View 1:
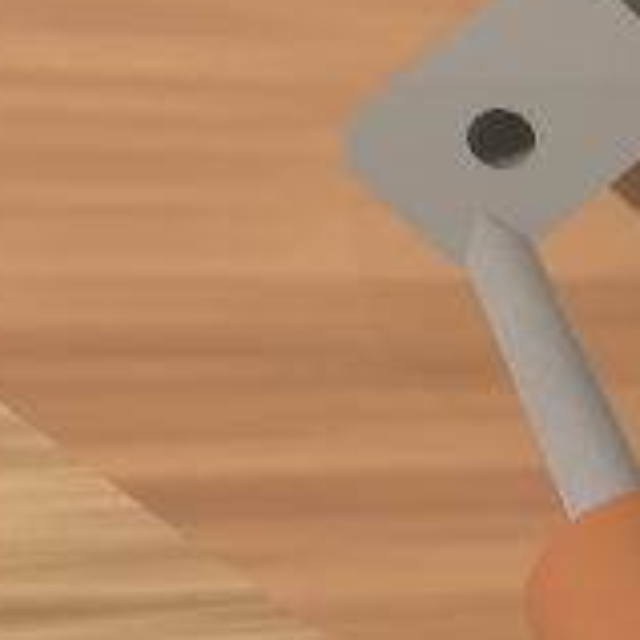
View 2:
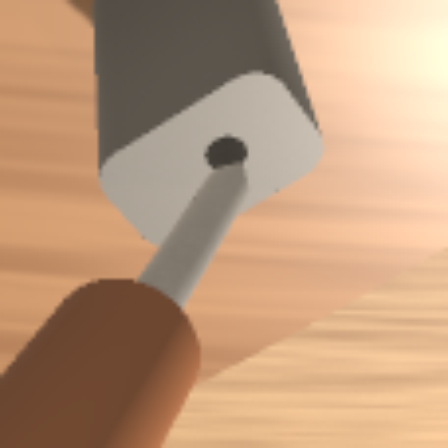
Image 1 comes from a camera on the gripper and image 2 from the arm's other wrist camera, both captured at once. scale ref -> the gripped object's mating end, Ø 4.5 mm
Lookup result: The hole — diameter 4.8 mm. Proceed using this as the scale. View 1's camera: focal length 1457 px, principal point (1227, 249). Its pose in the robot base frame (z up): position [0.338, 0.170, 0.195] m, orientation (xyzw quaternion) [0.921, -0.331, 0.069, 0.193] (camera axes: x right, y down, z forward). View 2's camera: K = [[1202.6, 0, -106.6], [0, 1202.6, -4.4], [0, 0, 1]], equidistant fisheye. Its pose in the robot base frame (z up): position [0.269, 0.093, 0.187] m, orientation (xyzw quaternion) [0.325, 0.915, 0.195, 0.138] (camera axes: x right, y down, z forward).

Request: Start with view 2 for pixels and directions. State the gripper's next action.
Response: Tilt the gripped object's back end 15 deg right and 19 deg away from the camera, pivoting on its tip. Move the gripped object 1.3 mm left and 3.5 mm away from the camera. Then slide it straight in.
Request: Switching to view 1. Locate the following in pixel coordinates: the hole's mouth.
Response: (501, 139)
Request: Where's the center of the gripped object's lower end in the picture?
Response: (483, 214)
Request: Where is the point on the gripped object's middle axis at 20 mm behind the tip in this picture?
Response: (547, 358)
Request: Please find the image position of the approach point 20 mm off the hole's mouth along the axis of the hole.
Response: (439, 214)
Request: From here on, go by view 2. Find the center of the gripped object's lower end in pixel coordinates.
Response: (240, 165)
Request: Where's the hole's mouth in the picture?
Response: (226, 154)
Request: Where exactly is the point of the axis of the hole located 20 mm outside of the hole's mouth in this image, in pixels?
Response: (247, 268)
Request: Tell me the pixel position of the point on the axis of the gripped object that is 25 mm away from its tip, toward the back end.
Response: (181, 260)
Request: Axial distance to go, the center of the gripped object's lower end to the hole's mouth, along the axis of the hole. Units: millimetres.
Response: 7.6 mm
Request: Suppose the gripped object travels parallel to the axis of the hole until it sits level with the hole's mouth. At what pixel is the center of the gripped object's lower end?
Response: (232, 126)
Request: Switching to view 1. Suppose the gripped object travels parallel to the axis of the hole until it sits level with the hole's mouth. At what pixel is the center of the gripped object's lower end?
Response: (503, 186)
